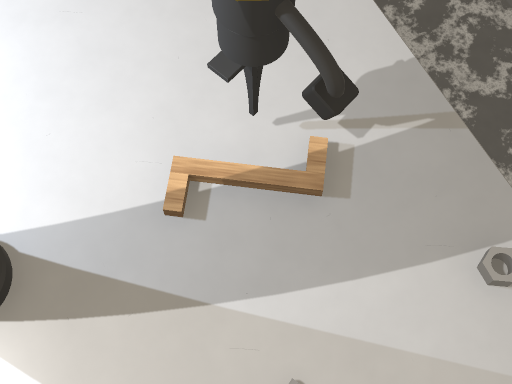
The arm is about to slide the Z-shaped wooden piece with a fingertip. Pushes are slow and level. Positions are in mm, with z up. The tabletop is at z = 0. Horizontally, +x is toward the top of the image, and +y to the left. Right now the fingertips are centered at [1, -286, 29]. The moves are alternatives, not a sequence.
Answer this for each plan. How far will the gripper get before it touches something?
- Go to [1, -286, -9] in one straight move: About 29 mm
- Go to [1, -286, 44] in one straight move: All the way
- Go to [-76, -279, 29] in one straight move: All the way
